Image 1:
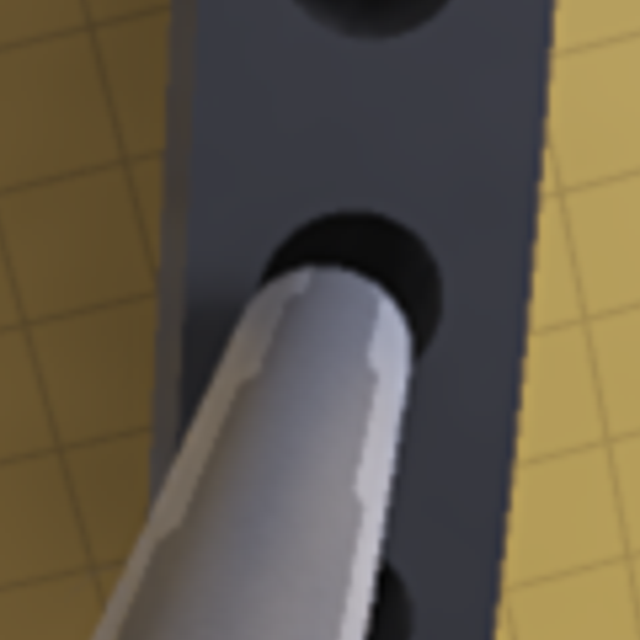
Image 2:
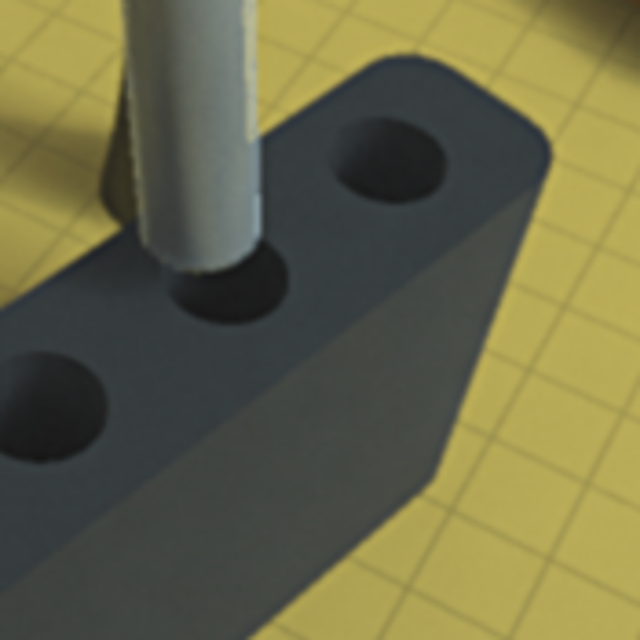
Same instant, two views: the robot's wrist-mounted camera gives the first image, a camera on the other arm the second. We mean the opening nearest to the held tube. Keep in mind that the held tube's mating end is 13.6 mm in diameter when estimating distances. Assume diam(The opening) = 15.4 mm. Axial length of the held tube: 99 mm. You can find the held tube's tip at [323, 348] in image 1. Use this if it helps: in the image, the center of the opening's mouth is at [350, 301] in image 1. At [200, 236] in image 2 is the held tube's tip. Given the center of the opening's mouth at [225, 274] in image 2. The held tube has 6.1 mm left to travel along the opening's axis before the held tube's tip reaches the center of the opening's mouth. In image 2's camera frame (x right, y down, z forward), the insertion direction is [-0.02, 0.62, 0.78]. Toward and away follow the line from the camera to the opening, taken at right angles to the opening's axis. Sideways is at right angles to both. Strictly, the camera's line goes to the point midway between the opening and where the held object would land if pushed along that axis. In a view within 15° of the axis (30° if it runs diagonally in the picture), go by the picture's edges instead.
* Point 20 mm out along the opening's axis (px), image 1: [382, 382]
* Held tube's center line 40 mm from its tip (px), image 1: [260, 551]
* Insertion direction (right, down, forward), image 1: [0.00, -0.18, 0.98]
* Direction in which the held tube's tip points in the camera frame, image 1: [0.19, -0.16, 0.97]
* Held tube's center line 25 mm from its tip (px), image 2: [189, 55]
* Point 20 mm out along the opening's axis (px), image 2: [243, 156]
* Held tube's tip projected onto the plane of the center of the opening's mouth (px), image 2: [196, 270]
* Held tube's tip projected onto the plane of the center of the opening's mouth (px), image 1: [315, 325]

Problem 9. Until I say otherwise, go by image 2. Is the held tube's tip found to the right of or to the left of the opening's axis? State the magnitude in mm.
Left, 3.4 mm

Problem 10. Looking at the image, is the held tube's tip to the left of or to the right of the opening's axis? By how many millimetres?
Left, 3.4 mm

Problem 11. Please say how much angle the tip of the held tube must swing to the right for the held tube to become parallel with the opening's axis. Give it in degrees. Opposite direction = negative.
-8

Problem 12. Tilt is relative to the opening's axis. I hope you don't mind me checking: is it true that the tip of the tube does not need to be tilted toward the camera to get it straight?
Yes

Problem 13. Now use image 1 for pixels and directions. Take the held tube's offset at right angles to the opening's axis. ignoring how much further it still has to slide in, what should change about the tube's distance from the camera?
make it closer

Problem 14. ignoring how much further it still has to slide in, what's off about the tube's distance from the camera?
it's too far
